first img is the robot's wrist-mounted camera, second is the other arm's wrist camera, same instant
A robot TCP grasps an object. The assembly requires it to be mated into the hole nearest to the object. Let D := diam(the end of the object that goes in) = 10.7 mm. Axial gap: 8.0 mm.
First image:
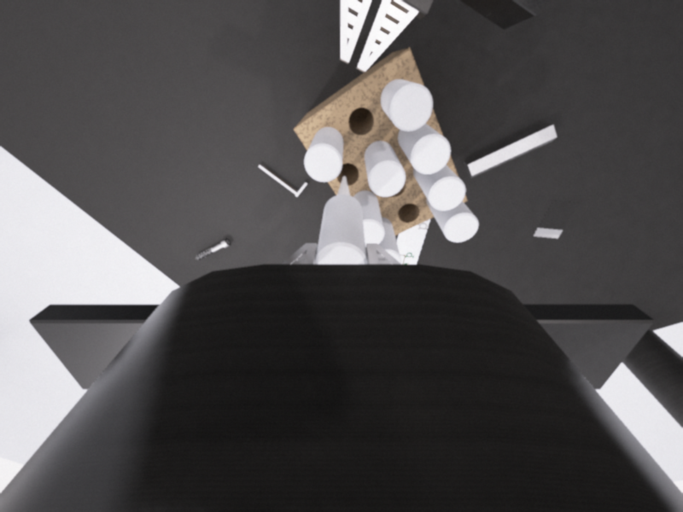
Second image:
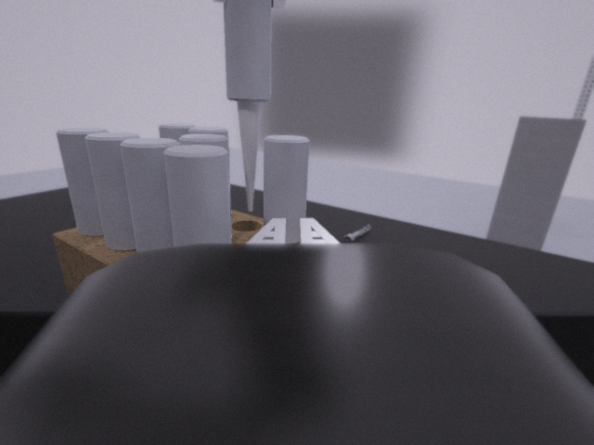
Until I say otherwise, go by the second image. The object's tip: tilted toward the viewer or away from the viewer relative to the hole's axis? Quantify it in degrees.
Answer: 0°

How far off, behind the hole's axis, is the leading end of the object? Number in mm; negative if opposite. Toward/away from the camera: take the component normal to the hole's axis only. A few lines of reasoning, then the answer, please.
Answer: The second image: tip at [250, 210], hole at [246, 225]
The first image: tip at [344, 177], hole at [347, 174]
Let g be the gap along the axis, d the offset away from the second image's camera, and s the offset to the right in the second image
s ≈ 2.2 mm
In the second image it looks 7.4 mm out along the axis: 0.93 g + 0.36 d = 7.4
In the first image it looks 1.9 mm out along the axis: 0.31 g + 0.91 d - 0.27 s = 1.9
Solving: g = 7.9 mm, d = 0.0 mm
=> 0.0

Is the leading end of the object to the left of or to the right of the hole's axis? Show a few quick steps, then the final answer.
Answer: Tip at [250, 210], hole at [246, 225]
Gap along the axis ≈ 8.0 mm
Pushed straight in, it lands at [250, 225]
Its miss has a component of 4.4 px to the right
Scale that way ≈ 1.98 px/mm
Offset = 4.4 / 1.98 = 2.2 mm
=> right

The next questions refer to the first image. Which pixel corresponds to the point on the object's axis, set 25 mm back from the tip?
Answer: [343, 192]

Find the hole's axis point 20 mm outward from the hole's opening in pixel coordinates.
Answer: [347, 185]

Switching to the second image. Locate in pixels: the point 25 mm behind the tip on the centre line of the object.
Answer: [249, 160]

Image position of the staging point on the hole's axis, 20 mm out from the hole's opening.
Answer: [245, 187]

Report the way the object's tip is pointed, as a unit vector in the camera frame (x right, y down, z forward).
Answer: [-0.03, 0.92, 0.38]

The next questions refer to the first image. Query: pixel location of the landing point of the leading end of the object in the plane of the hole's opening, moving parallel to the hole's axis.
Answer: [344, 173]
